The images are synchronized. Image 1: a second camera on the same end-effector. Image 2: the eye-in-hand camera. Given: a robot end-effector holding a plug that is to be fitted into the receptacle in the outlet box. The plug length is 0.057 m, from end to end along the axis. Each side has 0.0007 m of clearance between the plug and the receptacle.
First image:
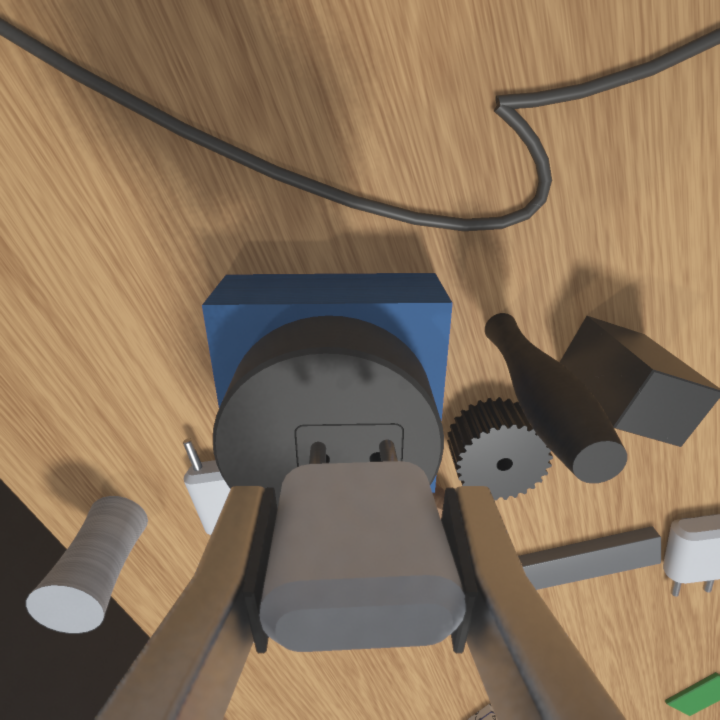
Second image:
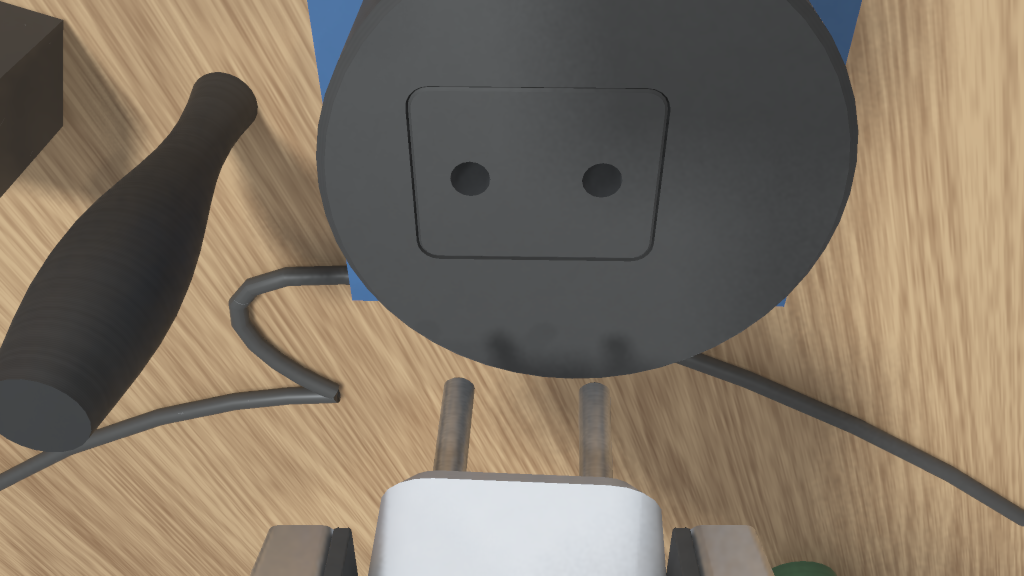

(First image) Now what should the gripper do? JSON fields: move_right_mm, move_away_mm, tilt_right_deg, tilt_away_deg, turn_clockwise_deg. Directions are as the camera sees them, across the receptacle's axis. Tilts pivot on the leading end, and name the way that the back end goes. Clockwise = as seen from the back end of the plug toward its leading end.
{"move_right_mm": -0.9, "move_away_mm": 21.3, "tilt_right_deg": -2, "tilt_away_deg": 7, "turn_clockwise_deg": 0}
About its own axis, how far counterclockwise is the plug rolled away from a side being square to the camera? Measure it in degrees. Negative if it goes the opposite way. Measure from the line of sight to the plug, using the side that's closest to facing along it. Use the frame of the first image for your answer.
-2.8
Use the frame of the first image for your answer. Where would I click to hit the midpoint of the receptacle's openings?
[349, 459]
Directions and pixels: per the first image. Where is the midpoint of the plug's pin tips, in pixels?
[352, 446]
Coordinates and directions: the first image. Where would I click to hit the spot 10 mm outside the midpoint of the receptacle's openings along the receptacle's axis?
[349, 479]
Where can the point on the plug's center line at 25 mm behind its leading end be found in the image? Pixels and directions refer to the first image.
[356, 503]
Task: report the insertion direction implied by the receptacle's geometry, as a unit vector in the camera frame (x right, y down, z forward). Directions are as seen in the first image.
[-0.02, -0.46, 0.89]
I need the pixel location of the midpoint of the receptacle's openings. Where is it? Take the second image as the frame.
[536, 179]
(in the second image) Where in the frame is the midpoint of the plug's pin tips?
[526, 387]
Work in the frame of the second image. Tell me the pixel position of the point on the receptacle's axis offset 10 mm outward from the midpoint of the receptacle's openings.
[535, 219]
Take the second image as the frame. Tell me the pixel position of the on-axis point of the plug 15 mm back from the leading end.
[522, 479]
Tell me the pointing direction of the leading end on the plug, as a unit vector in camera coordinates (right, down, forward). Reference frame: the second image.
[0.05, -0.72, 0.70]
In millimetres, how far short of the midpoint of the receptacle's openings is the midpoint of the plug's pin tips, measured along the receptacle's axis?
21 mm
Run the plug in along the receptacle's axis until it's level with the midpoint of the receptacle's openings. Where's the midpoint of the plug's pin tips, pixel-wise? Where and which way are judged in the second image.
[528, 294]
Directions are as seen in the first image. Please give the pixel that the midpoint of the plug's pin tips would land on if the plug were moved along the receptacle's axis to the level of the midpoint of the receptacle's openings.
[351, 406]
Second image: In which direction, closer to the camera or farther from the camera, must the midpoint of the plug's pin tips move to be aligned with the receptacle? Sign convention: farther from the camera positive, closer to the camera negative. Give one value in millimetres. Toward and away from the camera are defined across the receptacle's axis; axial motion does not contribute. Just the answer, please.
-21
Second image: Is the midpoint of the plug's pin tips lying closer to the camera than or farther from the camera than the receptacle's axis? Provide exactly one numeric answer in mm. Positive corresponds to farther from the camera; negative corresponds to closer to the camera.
+21
